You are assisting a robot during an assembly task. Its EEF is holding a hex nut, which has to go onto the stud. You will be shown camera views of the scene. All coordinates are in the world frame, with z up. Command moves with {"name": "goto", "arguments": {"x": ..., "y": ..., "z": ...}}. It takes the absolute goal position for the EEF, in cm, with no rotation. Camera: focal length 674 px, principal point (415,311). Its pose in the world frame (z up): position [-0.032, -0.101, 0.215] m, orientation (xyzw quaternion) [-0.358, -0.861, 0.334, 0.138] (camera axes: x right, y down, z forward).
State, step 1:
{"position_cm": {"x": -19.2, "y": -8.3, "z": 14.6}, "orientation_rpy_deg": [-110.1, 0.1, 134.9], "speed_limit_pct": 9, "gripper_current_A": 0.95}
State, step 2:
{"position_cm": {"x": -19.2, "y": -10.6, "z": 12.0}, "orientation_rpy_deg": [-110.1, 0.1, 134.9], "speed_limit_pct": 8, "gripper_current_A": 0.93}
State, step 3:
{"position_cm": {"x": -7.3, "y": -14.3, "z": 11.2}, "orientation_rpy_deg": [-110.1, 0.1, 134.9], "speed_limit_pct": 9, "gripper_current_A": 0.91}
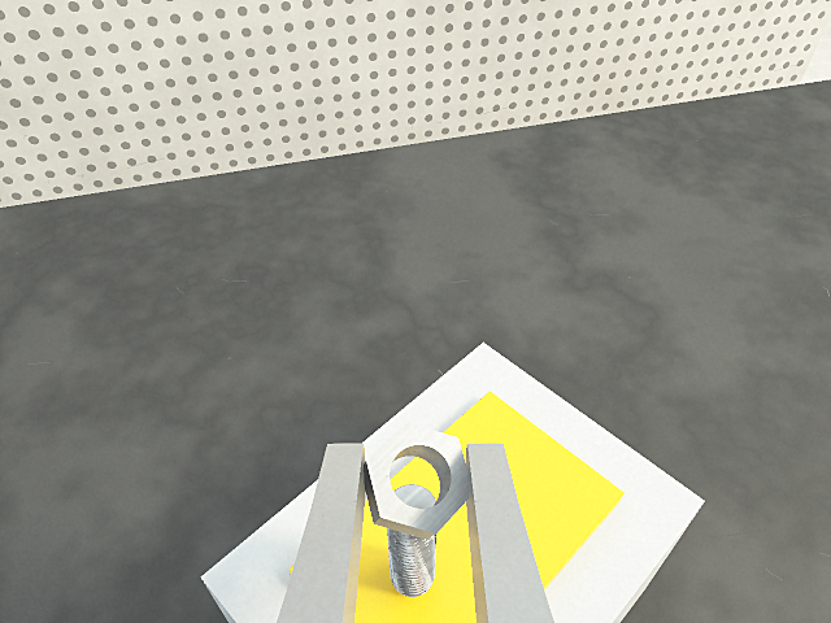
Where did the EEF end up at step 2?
{"x": -19.2, "y": -10.6, "z": 12.0}

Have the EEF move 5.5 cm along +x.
{"name": "goto", "arguments": {"x": -1.8, "y": -14.3, "z": 11.2}}
